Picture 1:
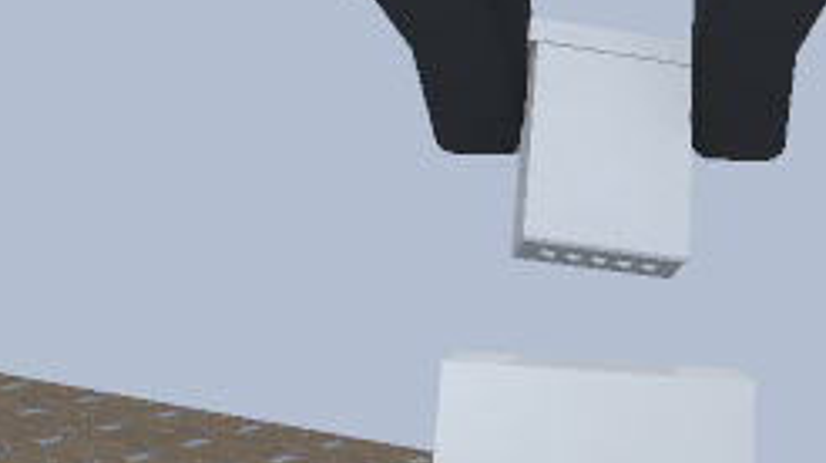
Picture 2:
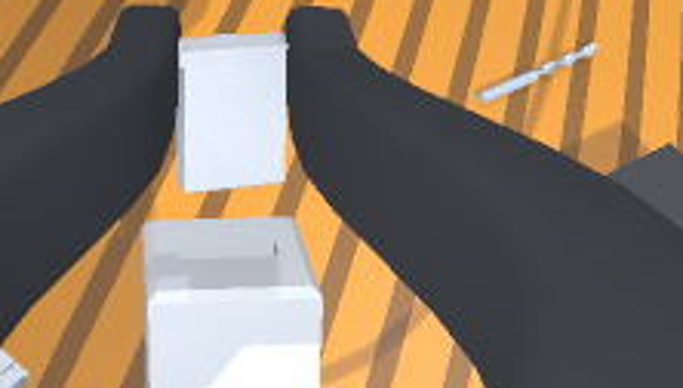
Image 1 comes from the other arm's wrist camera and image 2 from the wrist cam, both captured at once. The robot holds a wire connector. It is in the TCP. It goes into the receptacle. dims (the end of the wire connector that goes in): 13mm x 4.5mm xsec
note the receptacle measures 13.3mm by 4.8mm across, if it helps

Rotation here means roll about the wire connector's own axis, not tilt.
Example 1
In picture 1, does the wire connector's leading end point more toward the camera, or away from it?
toward
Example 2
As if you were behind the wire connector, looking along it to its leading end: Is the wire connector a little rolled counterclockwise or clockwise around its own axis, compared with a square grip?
counterclockwise
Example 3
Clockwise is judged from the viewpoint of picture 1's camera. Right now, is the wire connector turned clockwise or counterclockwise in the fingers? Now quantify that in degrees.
clockwise, 16°
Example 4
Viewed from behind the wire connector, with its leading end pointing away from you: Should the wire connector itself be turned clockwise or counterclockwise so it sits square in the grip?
clockwise
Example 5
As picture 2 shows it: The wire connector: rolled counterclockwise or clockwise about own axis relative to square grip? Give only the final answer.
counterclockwise
